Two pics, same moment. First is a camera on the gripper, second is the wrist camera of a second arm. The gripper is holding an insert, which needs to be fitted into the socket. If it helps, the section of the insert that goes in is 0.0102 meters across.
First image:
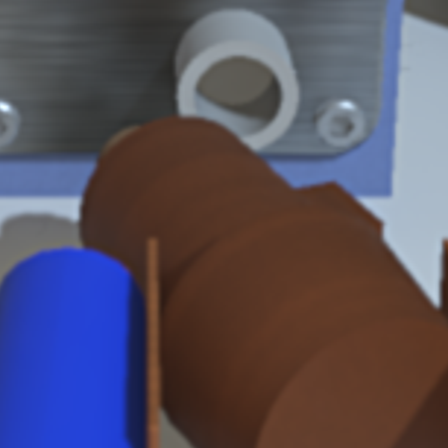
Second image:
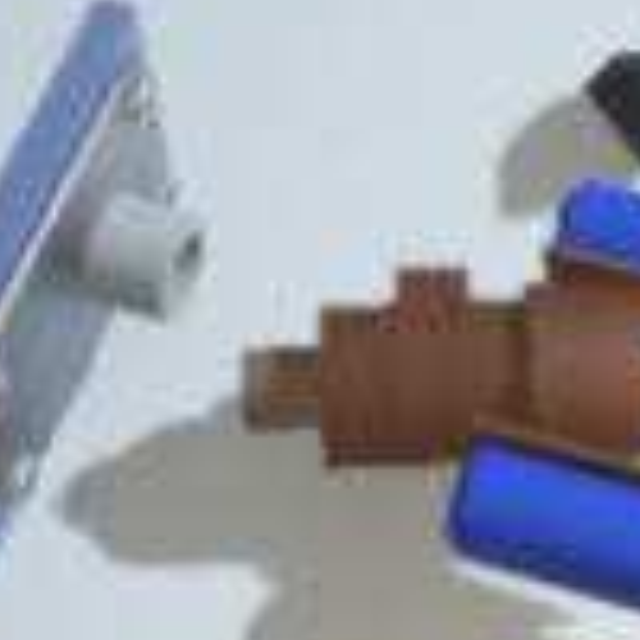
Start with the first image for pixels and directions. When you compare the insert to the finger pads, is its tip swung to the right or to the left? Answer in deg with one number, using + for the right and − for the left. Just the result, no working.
-21.5
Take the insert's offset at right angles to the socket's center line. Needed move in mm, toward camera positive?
1.9 mm
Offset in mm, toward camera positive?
-1.9 mm
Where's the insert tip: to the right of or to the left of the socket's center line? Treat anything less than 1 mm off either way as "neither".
Left
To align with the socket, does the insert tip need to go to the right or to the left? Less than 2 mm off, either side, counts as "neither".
Right
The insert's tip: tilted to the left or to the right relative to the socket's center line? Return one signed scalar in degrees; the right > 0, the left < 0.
-21.4
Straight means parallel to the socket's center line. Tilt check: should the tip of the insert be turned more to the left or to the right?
right
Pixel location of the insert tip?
[136, 167]
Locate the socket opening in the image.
[238, 97]
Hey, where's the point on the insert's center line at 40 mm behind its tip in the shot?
[312, 369]
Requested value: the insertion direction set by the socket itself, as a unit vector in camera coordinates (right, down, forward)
[0.00, -0.29, 0.96]
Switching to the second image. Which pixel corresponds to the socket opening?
[184, 270]
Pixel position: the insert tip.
[243, 390]
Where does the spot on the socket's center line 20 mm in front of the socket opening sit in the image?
[334, 315]
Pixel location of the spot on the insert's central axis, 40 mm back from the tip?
[573, 377]
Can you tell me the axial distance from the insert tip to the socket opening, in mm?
12.5 mm
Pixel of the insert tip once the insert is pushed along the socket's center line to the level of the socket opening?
[149, 360]
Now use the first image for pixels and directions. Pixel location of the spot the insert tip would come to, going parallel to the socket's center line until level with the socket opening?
[137, 119]
